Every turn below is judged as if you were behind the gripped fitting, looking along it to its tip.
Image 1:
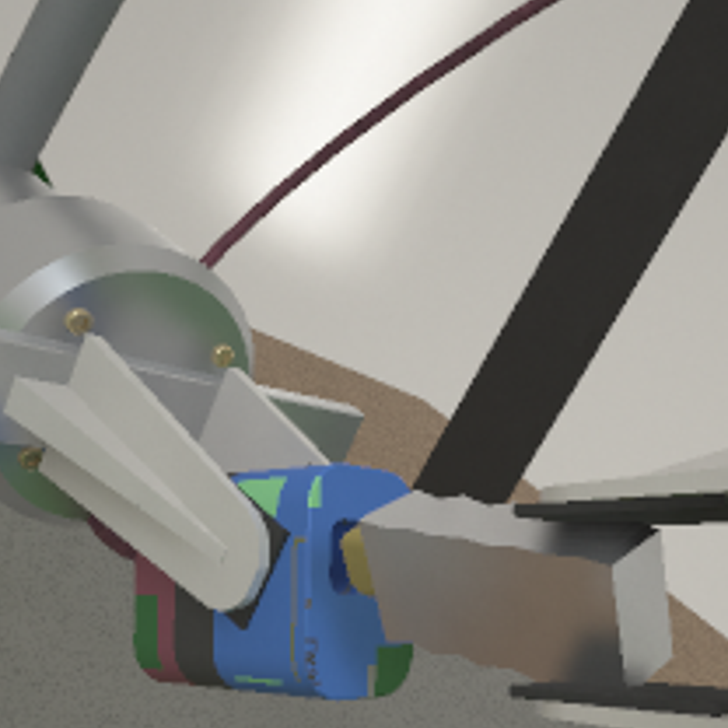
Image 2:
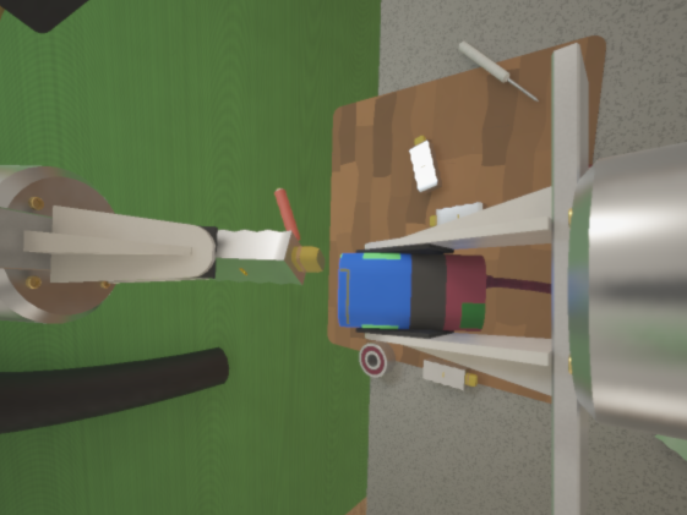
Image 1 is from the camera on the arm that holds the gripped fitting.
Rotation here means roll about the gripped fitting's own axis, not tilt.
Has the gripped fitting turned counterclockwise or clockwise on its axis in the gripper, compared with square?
counterclockwise
